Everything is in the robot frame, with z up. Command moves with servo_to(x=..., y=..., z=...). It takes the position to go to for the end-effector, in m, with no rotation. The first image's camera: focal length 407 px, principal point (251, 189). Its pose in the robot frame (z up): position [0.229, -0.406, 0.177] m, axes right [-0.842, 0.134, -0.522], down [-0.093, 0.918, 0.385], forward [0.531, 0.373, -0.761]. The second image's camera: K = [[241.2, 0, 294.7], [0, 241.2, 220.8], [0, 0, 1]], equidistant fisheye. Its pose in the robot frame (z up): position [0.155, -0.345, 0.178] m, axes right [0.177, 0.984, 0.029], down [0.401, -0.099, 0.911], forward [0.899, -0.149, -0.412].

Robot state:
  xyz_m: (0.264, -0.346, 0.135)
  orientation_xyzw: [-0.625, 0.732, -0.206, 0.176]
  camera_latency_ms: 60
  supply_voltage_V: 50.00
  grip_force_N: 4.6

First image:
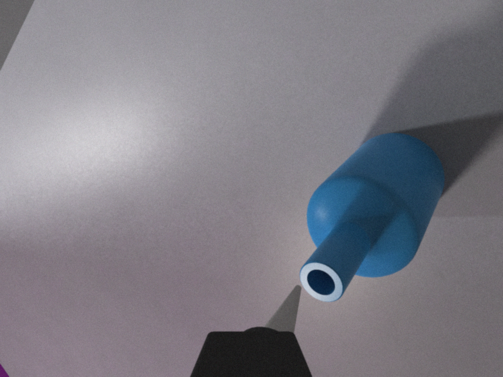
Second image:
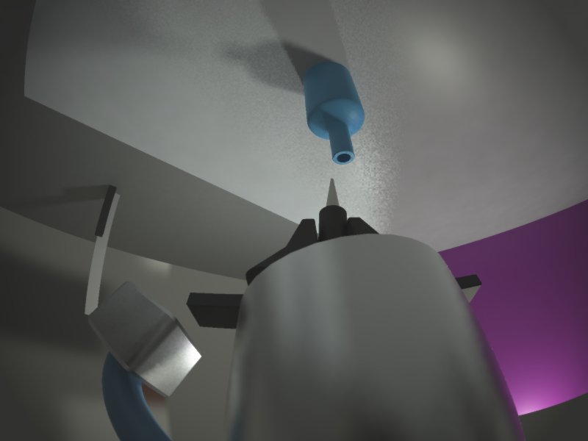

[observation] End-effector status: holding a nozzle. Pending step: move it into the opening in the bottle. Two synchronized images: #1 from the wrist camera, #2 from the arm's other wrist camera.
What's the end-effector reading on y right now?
-0.346 m
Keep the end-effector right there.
servo_to(x=0.264, y=-0.346, z=0.135)
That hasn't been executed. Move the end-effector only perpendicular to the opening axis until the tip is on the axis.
servo_to(x=0.265, y=-0.337, z=0.135)
